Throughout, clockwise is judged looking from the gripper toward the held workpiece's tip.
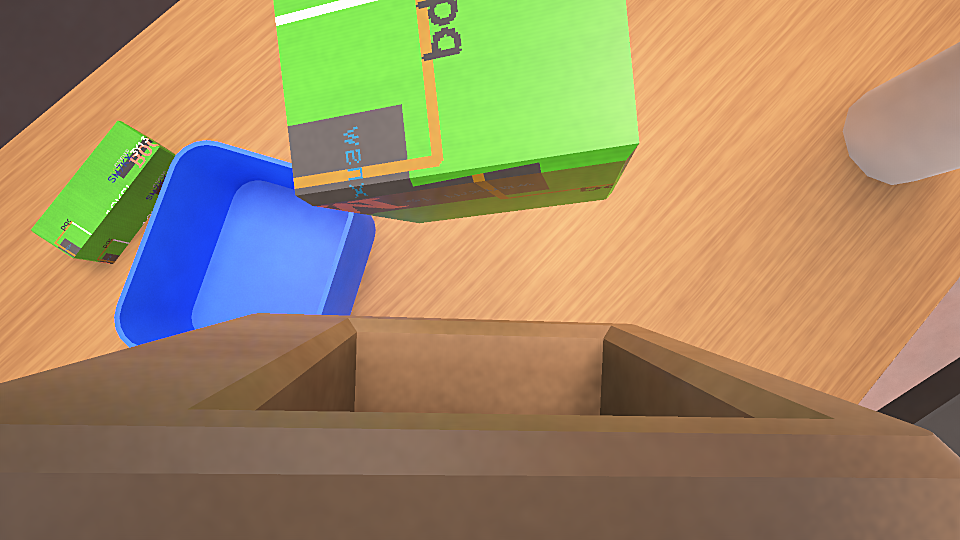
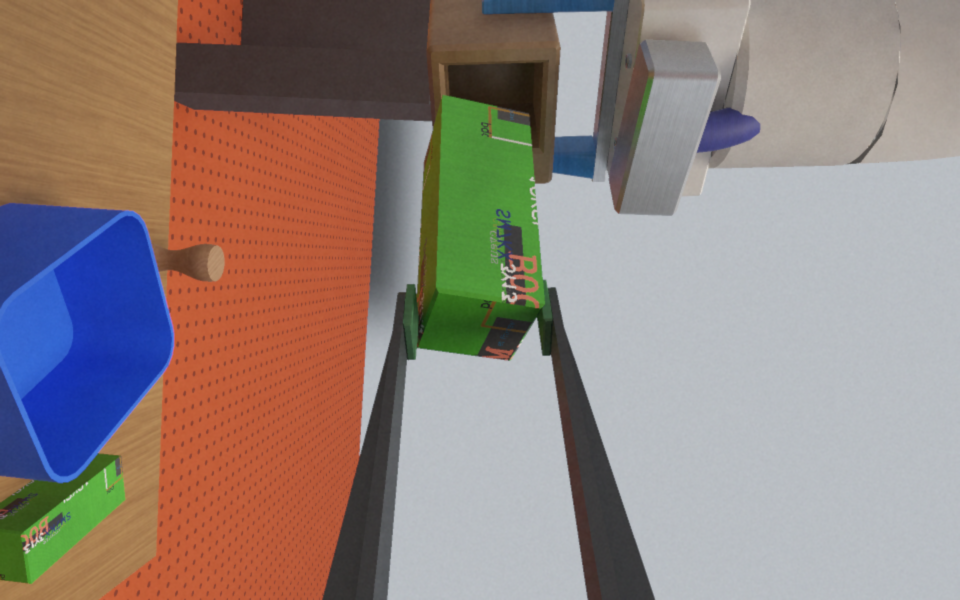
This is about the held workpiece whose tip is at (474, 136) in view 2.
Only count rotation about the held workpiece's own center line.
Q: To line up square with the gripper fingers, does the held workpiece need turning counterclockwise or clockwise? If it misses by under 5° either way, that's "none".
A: counterclockwise
